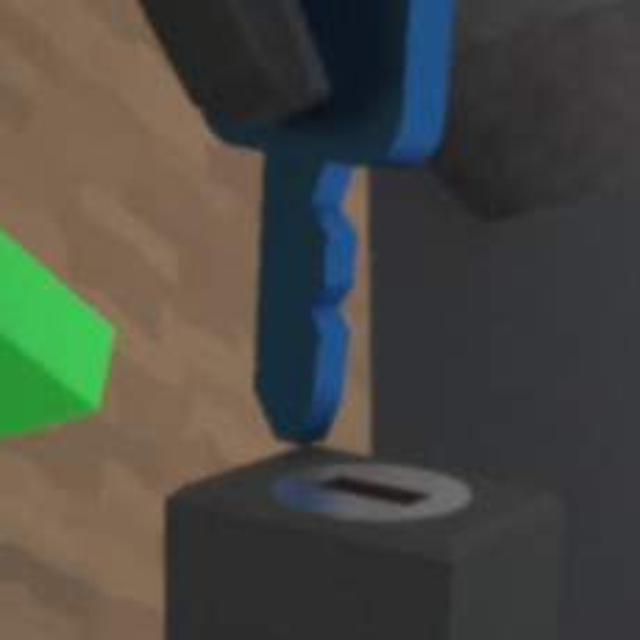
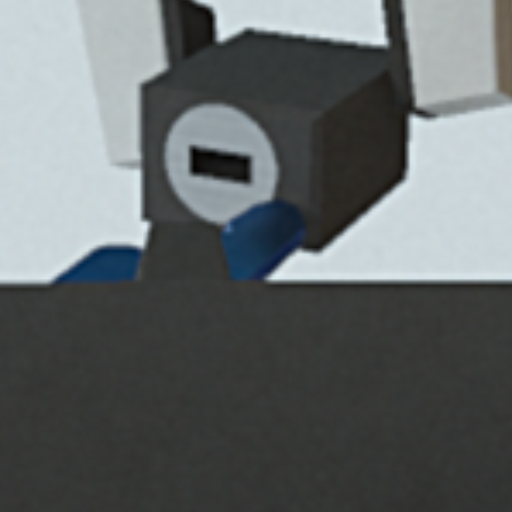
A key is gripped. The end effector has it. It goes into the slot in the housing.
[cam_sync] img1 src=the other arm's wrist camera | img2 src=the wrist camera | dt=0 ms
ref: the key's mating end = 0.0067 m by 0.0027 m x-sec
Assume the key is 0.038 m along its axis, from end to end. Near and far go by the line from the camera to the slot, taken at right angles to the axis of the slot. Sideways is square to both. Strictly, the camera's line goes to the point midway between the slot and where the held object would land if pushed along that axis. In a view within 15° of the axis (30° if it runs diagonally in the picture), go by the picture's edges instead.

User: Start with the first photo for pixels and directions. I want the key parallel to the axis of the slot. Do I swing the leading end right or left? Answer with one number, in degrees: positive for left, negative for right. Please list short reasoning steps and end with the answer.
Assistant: Leading end at (300, 440)
20 mm back along its center line: (314, 145)
If it were straight, that would be at (306, 145)
The difference has a component of 7.7 px right
At about 15.92 px/mm, that's 7.7 / 15.92 = 0.5 mm
Its rear end leans asin(0.5 / 20) = 1° that way, so its leading end points left
=> -1
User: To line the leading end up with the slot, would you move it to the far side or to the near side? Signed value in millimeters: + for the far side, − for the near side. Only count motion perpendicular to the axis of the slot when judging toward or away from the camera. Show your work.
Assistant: The first photo: leading end at (300, 440), slot at (373, 491)
The second photo: leading end at (285, 213), slot at (220, 165)
Let g be the gap along the axis, d the offset away from the first photo's camera, and s the offset to the right in the first photo
s ≈ -4.8 mm
In the first photo it looks 3.3 mm out along the axis: 0.96 g + 0.29 d + 0.01 s = 3.3
In the second photo it looks 7.6 mm across the axis (down is positive): 1.0 d - 0.08 s = 7.6
Solving: g = 1.3 mm, d = 7.2 mm
=> -7.2
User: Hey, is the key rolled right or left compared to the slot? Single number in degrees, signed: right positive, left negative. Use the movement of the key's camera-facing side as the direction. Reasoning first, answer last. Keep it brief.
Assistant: Across its leading end, its midline runs from (285, 442) to (314, 438)
Matched to the slot, that would run from (288, 443) to (311, 437)
So it's rolled about 13° left
=> -13
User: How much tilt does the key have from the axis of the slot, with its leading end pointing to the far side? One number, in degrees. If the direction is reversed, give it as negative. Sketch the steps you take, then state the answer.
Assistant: If it were straight, the key would be seen about 75° from end-on
It's seen about 77° from end-on
Its rear end leans 77 - 75 = 2° to the far side, so its leading end points to the near side
=> -2
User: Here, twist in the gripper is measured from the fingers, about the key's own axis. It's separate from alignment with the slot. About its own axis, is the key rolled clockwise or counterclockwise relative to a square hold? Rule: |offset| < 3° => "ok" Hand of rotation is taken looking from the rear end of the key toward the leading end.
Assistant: clockwise
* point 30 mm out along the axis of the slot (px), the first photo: (390, 18)
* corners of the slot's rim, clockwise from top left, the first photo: (311, 486), (339, 476), (435, 495), (408, 507)
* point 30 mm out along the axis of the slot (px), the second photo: (67, 266)
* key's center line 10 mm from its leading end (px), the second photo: (242, 251)
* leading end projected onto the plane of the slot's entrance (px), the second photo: (290, 209)
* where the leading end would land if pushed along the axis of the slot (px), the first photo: (299, 459)
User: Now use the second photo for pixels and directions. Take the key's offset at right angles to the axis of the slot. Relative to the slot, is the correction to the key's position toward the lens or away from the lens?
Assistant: Away from the lens
